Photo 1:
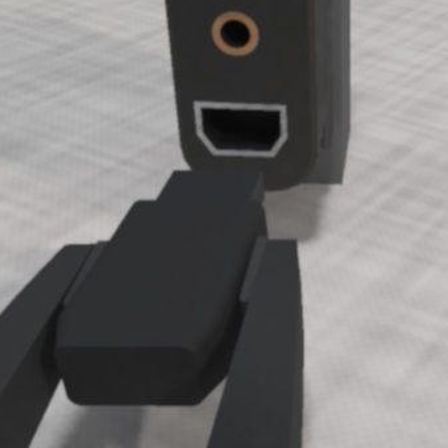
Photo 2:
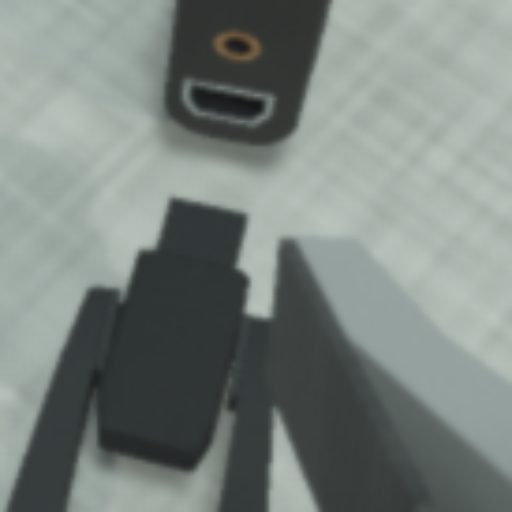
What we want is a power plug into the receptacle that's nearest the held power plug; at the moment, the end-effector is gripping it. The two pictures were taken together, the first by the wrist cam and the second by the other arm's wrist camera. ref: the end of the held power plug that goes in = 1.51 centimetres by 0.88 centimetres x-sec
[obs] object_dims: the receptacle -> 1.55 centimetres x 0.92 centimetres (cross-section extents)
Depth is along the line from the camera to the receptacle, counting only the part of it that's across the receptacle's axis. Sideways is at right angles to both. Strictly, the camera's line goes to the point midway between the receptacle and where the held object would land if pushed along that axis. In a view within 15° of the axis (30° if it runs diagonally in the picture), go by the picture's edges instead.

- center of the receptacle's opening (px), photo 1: (241, 129)
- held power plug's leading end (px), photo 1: (221, 192)
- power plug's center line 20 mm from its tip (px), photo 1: (190, 254)
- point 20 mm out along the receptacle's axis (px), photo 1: (223, 177)
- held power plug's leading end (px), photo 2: (208, 215)
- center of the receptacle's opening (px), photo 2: (226, 103)
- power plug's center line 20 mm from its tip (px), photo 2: (184, 306)
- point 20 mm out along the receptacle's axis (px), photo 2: (209, 187)
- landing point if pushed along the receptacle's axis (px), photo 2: (231, 103)
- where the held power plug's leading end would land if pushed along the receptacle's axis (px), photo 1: (246, 127)

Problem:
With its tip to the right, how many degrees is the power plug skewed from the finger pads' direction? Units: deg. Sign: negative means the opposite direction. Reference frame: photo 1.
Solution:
3

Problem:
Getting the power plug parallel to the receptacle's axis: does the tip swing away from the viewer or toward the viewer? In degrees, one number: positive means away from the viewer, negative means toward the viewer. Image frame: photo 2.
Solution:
0

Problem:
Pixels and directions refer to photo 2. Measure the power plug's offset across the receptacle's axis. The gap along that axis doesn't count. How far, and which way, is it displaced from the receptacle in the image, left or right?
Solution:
0.8 mm right

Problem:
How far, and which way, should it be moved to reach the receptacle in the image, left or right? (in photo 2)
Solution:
0.8 mm left
